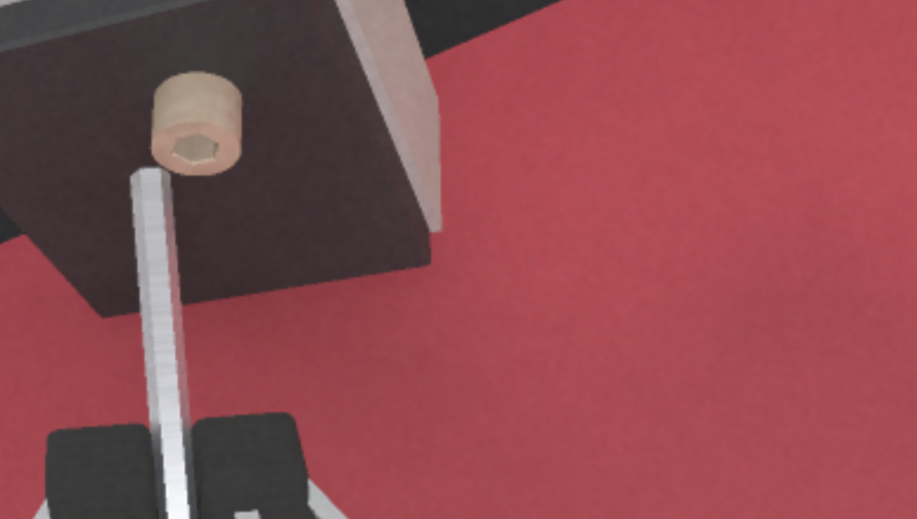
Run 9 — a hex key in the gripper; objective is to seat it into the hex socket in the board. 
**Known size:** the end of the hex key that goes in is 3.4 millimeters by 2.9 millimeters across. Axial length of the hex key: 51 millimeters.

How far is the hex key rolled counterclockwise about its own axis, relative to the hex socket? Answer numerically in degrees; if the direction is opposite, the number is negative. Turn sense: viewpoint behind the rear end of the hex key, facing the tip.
-22

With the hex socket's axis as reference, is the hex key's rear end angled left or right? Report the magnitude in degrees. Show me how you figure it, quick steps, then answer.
Tip at (150, 172)
20 mm back along its center line: (168, 401)
If it were straight, that would be at (136, 383)
The difference has a component of 32.4 px right
At about 12.16 px/mm, that's 32.4 / 12.16 = 2.7 mm
Its rear end leans asin(2.7 / 20) = 8° that way, so its tip points left
Answer: 8° right

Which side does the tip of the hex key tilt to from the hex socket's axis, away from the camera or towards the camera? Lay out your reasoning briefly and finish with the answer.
If it were straight, the hex key would be seen about 55° from end-on
It's seen about 69° from end-on
Its rear end leans 69 - 55 = 14° away from the camera, so its tip points towards the camera
Answer: towards

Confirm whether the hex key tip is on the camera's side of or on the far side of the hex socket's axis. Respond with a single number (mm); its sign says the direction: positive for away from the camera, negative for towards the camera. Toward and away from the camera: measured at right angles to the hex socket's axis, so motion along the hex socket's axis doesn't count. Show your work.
Tip at (150, 172), hex socket at (195, 149)
Gap along the axis ≈ 3.7 mm
Pushed straight in, it lands at (152, 135)
Its miss has a component of 11.2 px towards the camera
Scale that way ≈ 6.98 px/mm
Offset = 11.2 / 6.98 = 1.6 mm
Answer: -1.6
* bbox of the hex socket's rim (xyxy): [173, 135, 217, 163]
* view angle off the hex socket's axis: 54°
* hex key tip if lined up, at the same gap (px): (193, 186)
